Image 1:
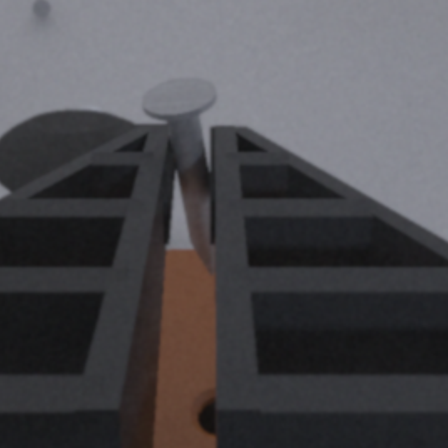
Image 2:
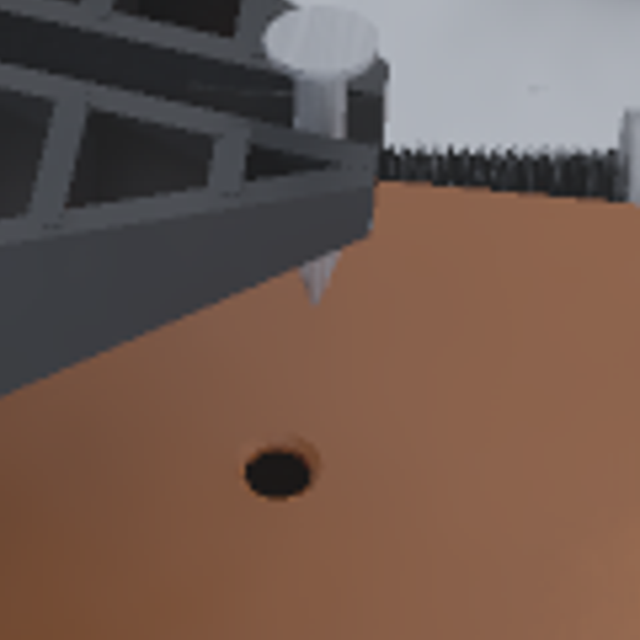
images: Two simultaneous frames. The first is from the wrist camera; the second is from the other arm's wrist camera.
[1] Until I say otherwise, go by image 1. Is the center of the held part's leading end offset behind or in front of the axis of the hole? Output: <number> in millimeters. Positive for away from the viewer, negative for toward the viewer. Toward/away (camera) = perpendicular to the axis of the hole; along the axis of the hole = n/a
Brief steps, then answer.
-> Image 1: lower end at x=211, y=273, hole at x=219, y=411
Image 2: lower end at x=314, y=304, hole at x=277, y=465
Let g be the gap along the axis, d the offset away from image 1's camera, and s the offset to the right in image 1
s ≈ 0.3 mm
In image 1 it looks 19.5 mm out along the axis: 0.62 g + 0.79 d = 19.5
In image 2 it looks 3.7 mm across the axis (right is positive): 1.0 d - 0.07 s = 3.7
Solving: g = 26.7 mm, d = 3.7 mm
So: 3.7
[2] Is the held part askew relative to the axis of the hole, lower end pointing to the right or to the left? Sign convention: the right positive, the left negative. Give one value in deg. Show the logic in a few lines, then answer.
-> Lower end at x=211, y=273
30 mm back along its center line: x=181, y=110
If it were straight, that would be at x=201, y=108
The difference has a component of 19.6 px to the left
At about 7.13 px/mm, that's 19.6 / 7.13 = 2.7 mm
Its tail end leans asin(2.7 / 30) = 5° that way, so its lower end points to the right
So: 5
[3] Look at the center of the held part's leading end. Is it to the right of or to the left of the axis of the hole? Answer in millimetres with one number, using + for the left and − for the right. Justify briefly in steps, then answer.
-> Lower end at x=211, y=273, hole at x=219, y=411
Gap along the axis ≈ 26.8 mm
Pushed straight in, it lands at x=219, y=392
Its miss has a component of 1.8 px to the right
Scale that way ≈ 5.81 px/mm
Offset = 1.8 / 5.81 = 0.3 mm
So: -0.3
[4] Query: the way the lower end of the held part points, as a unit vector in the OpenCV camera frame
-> [0.14, 0.89, 0.43]
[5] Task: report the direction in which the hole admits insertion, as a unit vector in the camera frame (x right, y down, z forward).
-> [0.05, 0.90, 0.43]
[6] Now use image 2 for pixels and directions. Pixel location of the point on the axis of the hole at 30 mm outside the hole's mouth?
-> x=277, y=279
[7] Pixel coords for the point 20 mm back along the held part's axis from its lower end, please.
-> x=319, y=147
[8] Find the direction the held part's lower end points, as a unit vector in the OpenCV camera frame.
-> [0.03, 0.71, 0.70]
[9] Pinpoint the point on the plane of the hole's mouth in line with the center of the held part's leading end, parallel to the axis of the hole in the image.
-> x=311, y=469
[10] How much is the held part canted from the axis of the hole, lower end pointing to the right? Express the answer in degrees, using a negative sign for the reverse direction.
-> 0
